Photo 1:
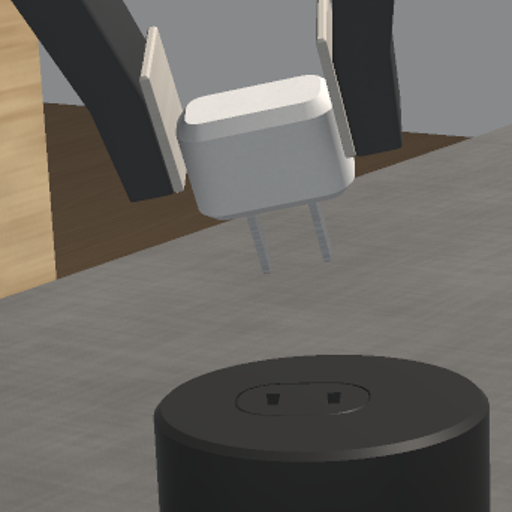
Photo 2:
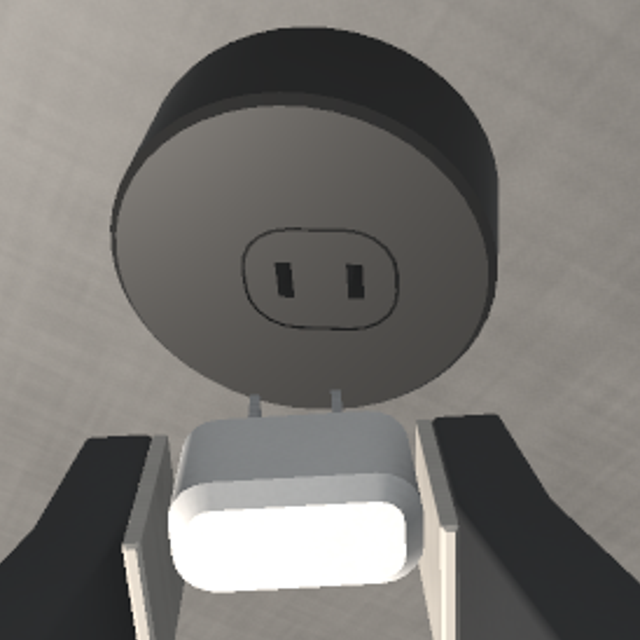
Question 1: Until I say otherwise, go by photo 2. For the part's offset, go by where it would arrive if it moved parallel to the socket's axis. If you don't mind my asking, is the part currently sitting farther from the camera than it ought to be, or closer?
farther
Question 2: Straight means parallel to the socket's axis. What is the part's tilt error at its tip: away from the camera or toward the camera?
The tip is off by 20.5° away from the camera.
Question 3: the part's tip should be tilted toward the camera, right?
yes
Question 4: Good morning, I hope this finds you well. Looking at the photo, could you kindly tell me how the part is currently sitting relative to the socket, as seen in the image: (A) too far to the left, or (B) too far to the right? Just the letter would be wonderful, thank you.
B
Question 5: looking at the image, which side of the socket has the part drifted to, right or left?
right
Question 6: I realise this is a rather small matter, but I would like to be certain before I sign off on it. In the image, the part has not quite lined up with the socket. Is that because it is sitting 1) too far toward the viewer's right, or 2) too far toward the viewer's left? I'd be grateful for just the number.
1
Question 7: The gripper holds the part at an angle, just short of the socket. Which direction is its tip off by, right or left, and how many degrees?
Left, 5.5 degrees
